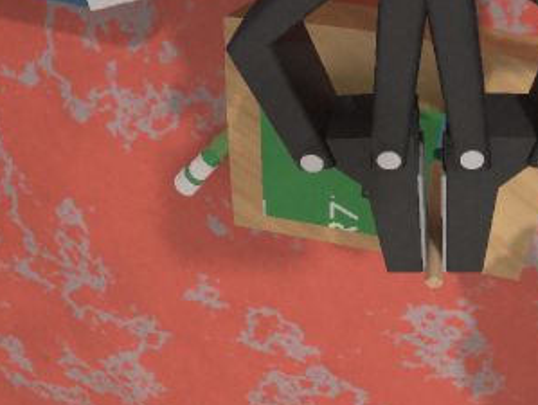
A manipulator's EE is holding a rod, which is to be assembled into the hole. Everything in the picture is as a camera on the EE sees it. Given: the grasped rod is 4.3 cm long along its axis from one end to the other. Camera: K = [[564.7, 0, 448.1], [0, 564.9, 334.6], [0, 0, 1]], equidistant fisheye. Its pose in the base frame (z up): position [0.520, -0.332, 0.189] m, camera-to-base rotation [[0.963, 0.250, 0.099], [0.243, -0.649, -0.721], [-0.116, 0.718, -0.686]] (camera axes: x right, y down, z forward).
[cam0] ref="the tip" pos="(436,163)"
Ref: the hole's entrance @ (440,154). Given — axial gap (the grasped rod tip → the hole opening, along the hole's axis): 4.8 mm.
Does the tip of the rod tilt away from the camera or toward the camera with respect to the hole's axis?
toward

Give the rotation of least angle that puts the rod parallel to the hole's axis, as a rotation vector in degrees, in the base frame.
[-10, -9, 0]

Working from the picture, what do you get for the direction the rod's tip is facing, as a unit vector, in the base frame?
[-0.16, 0.18, -0.97]

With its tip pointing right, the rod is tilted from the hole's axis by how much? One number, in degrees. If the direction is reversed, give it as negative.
-9

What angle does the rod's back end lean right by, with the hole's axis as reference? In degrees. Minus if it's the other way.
9

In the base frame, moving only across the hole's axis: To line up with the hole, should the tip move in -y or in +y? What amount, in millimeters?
+y, 0.5 mm

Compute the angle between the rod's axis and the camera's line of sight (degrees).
41°

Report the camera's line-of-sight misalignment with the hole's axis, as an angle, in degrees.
29°

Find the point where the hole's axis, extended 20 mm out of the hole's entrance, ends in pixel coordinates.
(430,189)

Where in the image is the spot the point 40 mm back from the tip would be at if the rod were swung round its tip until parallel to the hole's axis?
(413,247)

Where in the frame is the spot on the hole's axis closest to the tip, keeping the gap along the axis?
(438,162)
